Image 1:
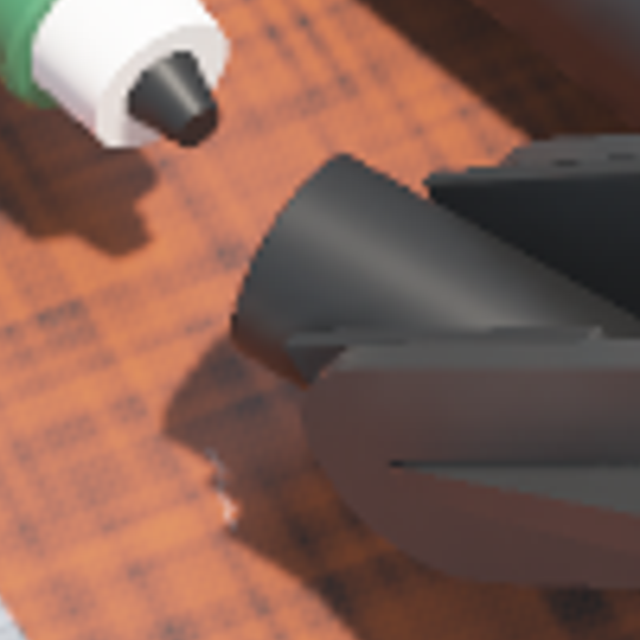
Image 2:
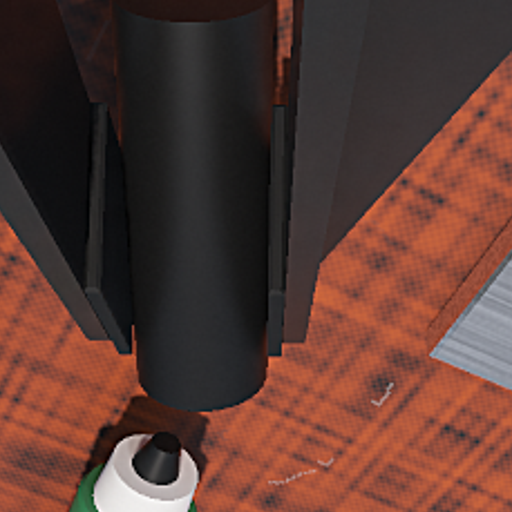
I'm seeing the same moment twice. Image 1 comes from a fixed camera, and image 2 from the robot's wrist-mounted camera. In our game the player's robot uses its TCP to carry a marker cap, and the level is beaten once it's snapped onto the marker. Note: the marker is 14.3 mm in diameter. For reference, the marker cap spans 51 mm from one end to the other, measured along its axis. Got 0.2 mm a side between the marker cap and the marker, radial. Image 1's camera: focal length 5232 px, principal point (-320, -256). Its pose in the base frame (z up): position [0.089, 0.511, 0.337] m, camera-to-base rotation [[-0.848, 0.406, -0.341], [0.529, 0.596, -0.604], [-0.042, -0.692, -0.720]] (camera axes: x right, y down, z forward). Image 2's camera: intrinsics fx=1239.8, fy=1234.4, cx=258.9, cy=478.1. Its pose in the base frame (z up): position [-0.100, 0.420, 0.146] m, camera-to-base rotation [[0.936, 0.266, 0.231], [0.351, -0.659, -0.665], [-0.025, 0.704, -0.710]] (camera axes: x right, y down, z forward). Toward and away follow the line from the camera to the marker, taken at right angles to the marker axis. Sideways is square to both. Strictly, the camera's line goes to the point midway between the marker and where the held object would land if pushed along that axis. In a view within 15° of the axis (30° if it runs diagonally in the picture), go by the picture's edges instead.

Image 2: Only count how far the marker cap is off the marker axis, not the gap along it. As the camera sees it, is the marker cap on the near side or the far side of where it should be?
the far side

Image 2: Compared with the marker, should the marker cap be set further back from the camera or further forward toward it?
Further forward

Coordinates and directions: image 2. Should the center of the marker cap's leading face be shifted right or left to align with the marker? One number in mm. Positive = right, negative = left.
-0.6

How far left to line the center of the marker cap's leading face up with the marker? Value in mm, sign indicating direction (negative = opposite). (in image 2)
0.6

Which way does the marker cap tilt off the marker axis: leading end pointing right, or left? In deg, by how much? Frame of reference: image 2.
Right, 20.2°
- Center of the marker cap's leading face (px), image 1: (291, 251)
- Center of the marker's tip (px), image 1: (200, 128)
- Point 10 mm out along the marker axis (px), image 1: (276, 211)
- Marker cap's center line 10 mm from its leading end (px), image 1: (401, 315)
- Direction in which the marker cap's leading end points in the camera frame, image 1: [-0.79, -0.45, 0.42]
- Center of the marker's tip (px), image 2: (166, 442)
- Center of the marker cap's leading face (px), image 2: (202, 372)
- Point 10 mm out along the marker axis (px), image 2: (189, 392)
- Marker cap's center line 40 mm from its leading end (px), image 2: (194, 91)
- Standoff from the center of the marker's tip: 13.2 mm
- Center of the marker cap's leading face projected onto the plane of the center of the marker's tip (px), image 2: (172, 438)
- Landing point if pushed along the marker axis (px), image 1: (191, 141)
